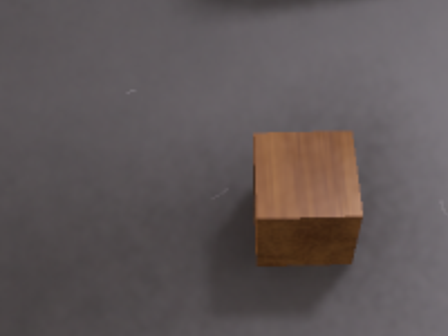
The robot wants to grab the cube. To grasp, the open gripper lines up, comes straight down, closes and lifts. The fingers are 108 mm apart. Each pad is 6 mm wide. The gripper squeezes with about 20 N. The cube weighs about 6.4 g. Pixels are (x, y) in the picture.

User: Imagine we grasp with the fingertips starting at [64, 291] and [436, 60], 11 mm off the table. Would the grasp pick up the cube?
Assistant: No
